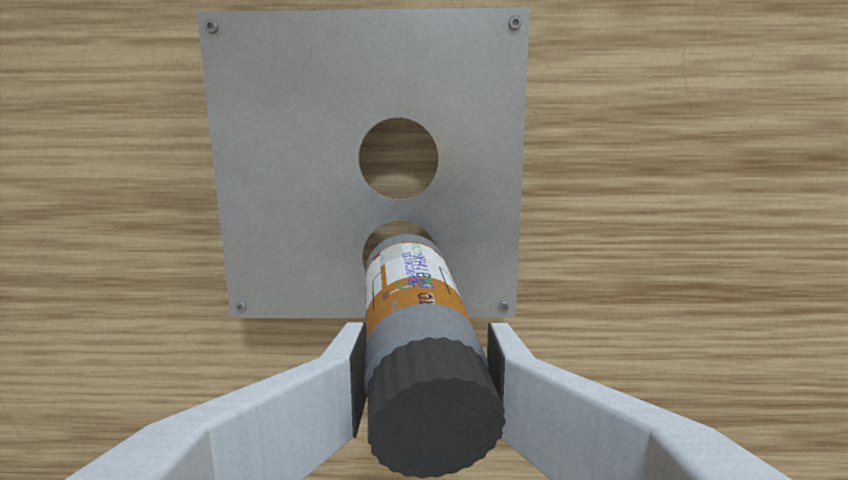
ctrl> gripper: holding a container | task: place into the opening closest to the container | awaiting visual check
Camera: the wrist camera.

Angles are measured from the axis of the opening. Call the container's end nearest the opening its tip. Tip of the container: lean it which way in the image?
Right
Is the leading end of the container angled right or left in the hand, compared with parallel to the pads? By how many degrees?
left, 8°
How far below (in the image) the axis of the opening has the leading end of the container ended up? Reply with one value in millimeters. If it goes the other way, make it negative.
-0.4
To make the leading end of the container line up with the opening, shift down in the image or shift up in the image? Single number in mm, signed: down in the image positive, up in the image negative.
0.4
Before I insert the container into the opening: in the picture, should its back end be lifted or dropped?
Lifted
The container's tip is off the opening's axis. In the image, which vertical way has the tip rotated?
Up
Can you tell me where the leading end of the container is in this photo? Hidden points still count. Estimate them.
(405, 268)
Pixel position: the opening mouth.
(400, 258)
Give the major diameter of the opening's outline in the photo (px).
76 px
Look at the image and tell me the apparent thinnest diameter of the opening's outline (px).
73 px
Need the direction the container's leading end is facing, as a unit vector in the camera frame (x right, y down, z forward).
[-0.13, -0.39, 0.91]
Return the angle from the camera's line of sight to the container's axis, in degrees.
28°
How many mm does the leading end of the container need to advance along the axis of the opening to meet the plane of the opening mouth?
Can't tell exactly when looking along the axis: about 15 to 32 mm. A look from the side would settle it.
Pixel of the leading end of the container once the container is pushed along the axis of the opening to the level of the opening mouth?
(407, 257)
